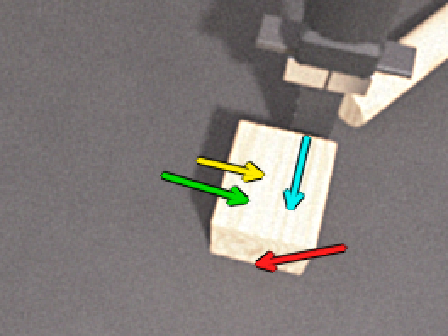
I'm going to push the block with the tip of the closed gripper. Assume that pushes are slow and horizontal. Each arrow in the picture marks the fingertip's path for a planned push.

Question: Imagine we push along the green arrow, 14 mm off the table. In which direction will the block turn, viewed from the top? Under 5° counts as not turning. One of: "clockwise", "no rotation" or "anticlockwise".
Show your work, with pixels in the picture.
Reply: The push goes from [164, 175] to [244, 199].
In the picture, it goes mostly right.
The center of mass is at [271, 199]. Projected to the push's height, it's at [269, 207].
The push's line passes through the center of mass.
Pushing right, through the center of mass, slides it with almost no turn.
Answer: no rotation
